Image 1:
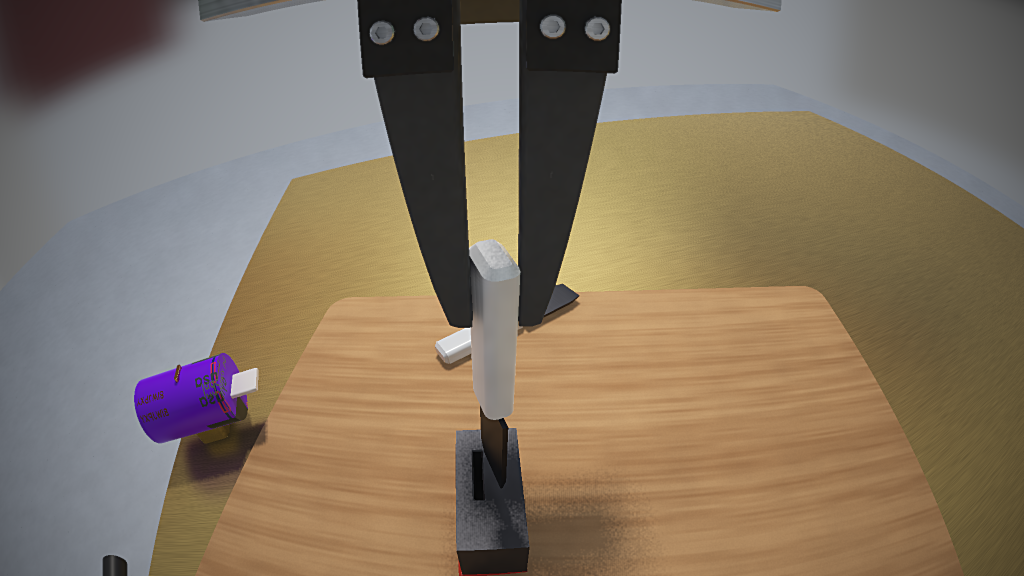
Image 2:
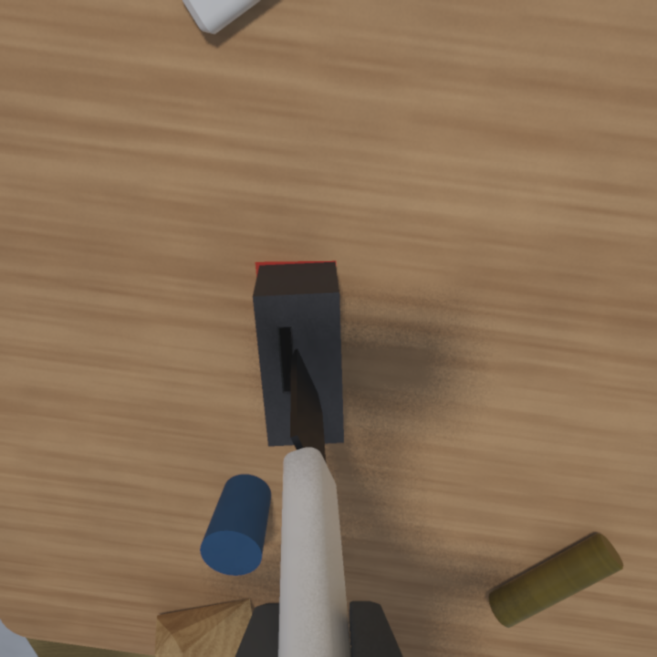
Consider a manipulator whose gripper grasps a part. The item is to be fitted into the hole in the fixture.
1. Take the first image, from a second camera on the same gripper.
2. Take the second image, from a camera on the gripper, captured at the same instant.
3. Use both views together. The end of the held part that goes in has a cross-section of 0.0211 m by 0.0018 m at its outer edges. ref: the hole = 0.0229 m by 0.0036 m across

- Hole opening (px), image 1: (477, 474)
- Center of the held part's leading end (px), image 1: (493, 469)
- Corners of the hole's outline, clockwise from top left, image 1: (472, 450), (481, 450), (483, 499), (474, 499)
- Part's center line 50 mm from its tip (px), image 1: (492, 386)
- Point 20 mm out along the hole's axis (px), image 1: (475, 445)
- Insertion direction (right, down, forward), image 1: [-0.01, 0.82, 0.58]
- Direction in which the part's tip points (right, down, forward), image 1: [-0.03, 0.79, 0.61]
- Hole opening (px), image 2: (287, 361)
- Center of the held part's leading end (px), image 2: (306, 371)
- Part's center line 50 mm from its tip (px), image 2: (310, 491)
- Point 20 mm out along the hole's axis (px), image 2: (285, 396)
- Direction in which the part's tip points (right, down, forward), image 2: [-0.05, -0.48, 0.88]
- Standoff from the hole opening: 5.0 mm
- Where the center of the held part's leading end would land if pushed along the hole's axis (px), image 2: (306, 363)
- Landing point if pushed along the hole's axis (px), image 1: (493, 476)

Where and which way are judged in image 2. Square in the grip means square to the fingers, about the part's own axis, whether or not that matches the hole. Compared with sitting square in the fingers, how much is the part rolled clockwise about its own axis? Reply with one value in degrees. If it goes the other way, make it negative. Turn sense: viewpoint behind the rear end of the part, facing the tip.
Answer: -20

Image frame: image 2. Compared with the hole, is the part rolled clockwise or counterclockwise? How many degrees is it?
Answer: Counterclockwise, 18 deg

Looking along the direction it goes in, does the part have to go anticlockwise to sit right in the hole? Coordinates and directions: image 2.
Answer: No

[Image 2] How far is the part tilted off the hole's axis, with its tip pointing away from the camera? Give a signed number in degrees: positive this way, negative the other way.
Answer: -2

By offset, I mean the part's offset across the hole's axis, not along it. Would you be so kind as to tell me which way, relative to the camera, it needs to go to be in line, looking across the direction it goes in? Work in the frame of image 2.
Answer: Toward the camera

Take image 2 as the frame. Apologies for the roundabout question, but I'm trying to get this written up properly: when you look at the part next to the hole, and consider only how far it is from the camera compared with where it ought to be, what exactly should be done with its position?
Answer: Move it closer to the camera
